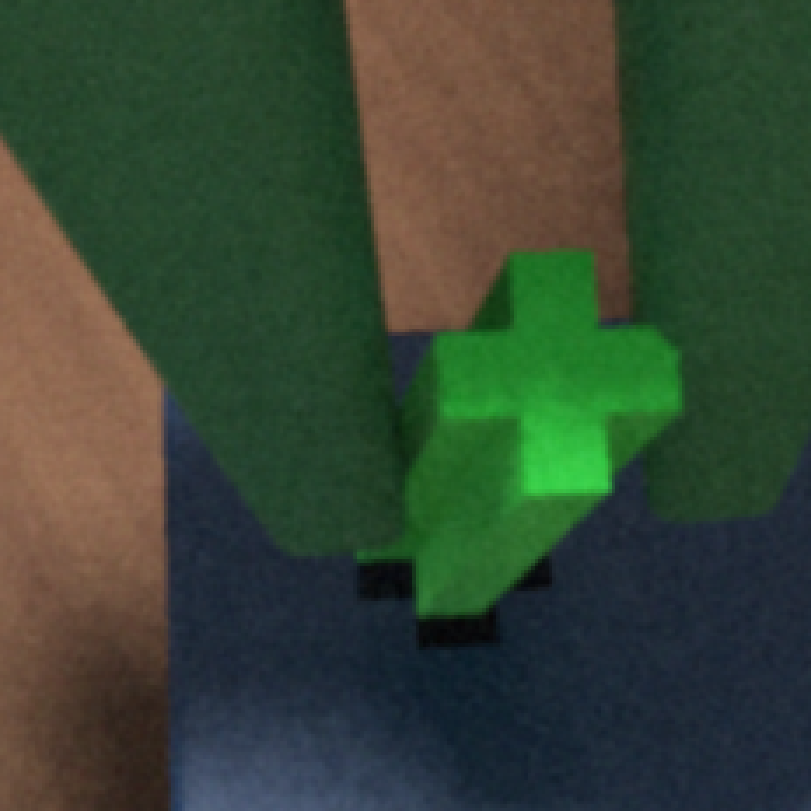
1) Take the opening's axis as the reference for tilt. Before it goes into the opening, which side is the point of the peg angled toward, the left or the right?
It's angled toward the left.
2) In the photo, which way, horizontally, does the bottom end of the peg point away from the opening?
Left
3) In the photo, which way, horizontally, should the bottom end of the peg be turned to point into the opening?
Right
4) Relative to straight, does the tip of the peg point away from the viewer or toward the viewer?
away
